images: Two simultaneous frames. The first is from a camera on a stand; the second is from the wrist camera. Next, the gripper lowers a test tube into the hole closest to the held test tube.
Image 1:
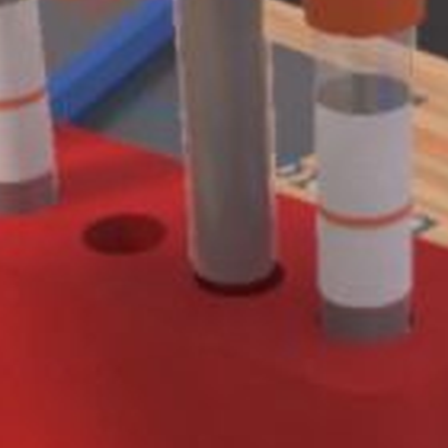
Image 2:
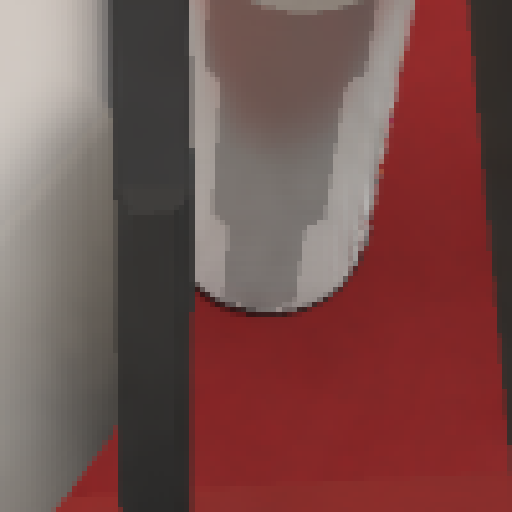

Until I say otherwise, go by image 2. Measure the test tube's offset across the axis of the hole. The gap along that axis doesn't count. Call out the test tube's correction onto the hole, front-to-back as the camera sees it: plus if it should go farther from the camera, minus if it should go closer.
+0.6 mm
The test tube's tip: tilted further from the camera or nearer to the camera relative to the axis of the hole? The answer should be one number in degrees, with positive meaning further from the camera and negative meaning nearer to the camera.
0
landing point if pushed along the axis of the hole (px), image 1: [235, 277]
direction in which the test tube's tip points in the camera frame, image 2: [0.03, 0.39, 0.92]
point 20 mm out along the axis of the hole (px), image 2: [279, 78]
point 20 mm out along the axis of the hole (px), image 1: [230, 104]
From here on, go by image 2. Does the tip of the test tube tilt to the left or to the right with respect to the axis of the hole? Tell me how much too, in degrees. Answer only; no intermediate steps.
0°
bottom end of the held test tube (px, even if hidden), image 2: [267, 218]
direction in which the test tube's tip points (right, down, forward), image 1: [0.05, 0.80, 0.60]
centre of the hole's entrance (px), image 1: [239, 274]
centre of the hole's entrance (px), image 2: [264, 214]
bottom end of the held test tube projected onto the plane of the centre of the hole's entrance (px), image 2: [266, 227]
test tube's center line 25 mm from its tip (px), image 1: [223, 45]
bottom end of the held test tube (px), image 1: [235, 264]
